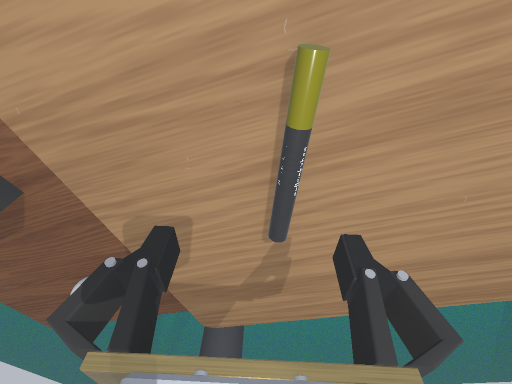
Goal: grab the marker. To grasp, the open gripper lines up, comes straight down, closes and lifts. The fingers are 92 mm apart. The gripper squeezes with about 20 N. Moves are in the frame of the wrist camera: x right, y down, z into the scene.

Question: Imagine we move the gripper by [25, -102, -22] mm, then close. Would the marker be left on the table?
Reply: No

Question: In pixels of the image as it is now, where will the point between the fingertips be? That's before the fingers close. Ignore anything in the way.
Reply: [307, 42]

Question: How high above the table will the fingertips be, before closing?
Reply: 8 mm

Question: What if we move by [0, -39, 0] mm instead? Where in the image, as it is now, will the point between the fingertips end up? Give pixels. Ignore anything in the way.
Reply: [256, 175]

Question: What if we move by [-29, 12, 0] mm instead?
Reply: [207, 262]
